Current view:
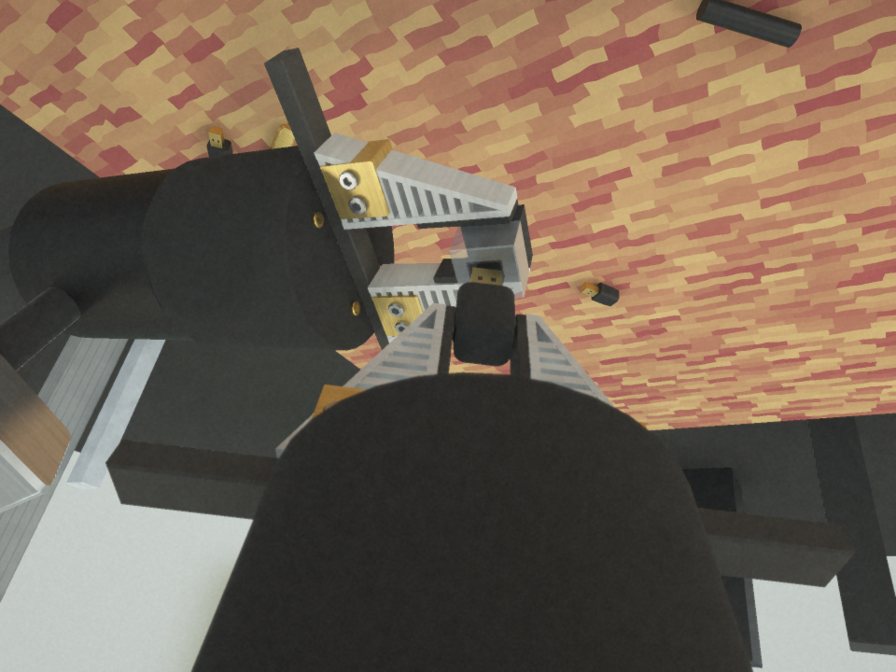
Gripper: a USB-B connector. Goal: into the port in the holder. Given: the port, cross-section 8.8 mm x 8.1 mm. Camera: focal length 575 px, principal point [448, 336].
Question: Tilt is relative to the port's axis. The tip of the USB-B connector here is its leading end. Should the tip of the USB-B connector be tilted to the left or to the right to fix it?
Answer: The tip should be tilted to the right.
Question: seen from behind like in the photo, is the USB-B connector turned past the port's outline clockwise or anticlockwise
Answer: clockwise
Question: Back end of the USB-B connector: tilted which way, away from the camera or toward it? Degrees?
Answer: Toward the camera, 8°
